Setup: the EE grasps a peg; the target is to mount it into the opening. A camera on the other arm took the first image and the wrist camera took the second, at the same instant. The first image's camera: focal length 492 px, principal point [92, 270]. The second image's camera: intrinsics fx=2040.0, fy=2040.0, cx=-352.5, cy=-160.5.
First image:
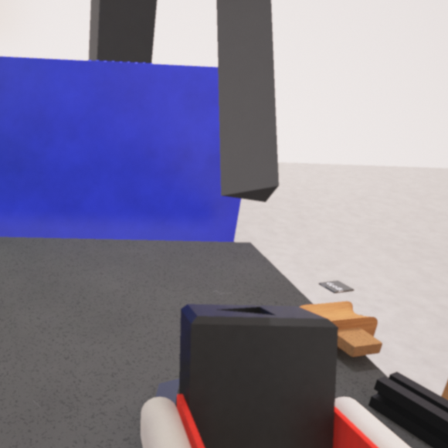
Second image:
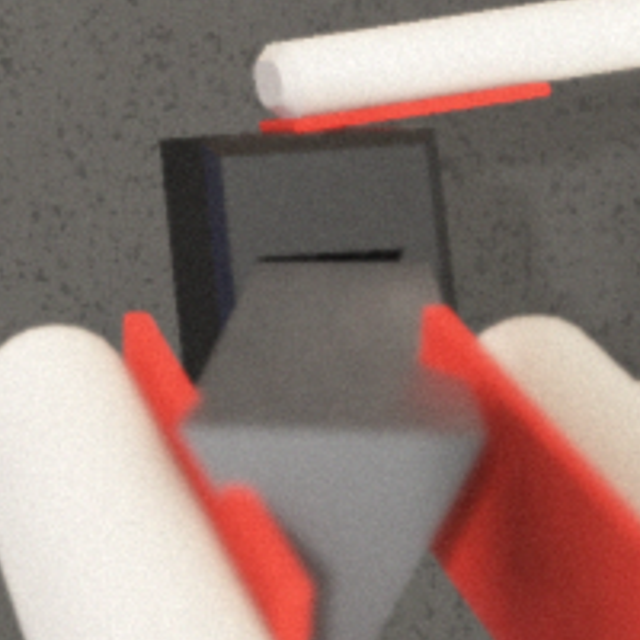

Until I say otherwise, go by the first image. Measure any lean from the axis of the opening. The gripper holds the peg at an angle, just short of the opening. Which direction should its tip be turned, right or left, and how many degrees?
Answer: Left, 3 degrees
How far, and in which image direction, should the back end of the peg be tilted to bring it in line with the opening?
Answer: 3° to the right
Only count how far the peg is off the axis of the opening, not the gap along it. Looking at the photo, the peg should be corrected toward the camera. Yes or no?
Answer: Yes
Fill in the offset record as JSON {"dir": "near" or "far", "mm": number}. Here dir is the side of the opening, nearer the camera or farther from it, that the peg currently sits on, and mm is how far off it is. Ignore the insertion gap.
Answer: {"dir": "far", "mm": 5}
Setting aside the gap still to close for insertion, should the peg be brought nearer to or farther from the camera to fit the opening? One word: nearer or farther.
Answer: nearer
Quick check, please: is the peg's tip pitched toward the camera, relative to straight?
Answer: Yes
